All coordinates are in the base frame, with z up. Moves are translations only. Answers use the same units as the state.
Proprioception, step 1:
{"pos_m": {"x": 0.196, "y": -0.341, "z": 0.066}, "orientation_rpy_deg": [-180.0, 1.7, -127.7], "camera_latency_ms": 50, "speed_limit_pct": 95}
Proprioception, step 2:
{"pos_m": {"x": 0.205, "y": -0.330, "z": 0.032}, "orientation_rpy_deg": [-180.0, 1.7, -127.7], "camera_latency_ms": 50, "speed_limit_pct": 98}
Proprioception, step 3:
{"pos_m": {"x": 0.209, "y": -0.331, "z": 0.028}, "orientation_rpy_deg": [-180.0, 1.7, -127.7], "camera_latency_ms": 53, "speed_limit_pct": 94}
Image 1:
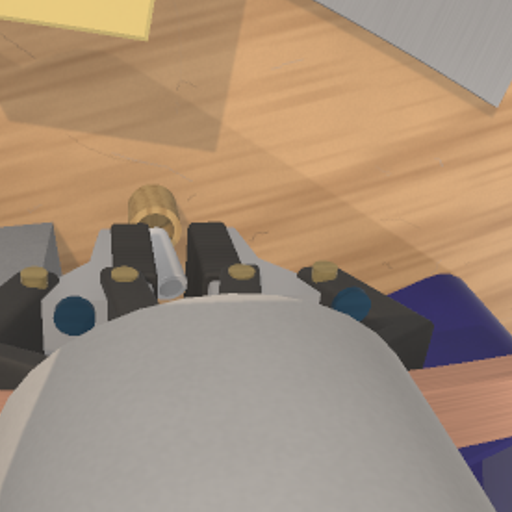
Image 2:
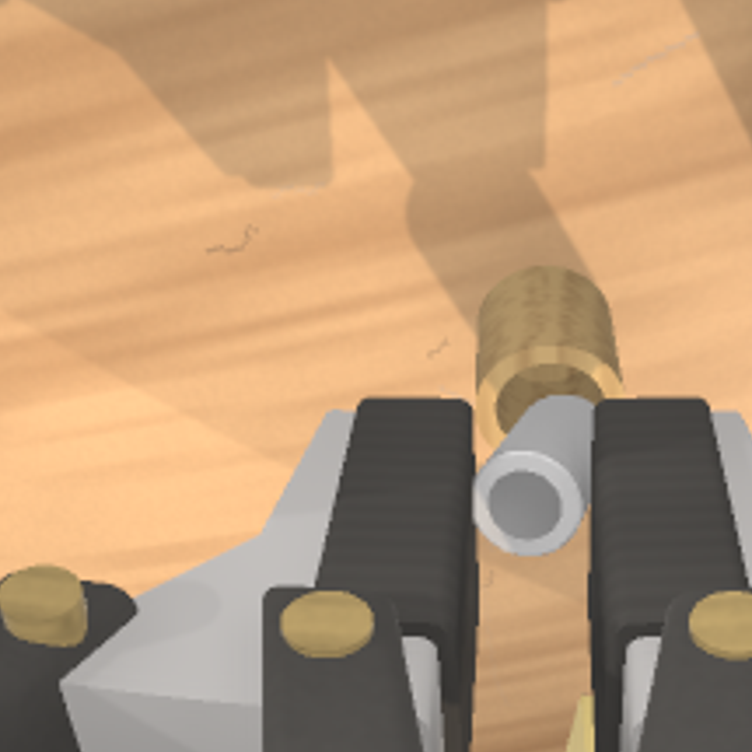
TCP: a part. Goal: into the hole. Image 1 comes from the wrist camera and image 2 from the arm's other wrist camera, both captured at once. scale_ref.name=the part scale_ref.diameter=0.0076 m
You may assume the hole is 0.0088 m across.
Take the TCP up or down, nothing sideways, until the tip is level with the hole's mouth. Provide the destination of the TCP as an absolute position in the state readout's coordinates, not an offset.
{"x": 0.209, "y": -0.331, "z": 0.023}
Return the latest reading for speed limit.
94%
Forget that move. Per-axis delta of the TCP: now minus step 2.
{"x": 0.004, "y": -0.001, "z": -0.004}
